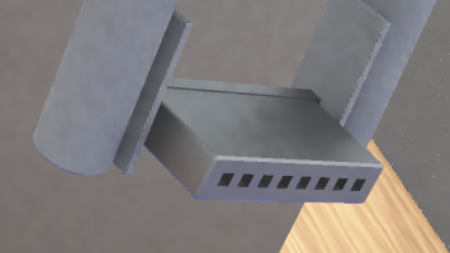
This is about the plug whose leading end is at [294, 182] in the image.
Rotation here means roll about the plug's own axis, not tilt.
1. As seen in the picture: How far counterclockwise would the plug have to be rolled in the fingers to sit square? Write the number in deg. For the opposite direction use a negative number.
6
